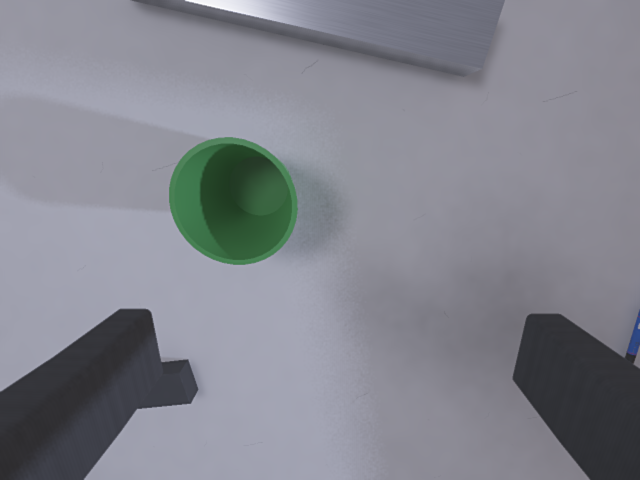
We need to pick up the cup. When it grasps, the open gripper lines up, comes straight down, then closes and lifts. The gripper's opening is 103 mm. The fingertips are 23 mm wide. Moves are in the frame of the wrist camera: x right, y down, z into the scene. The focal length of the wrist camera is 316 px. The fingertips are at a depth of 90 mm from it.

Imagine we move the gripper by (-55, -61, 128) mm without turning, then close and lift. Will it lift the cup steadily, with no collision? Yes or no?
Yes
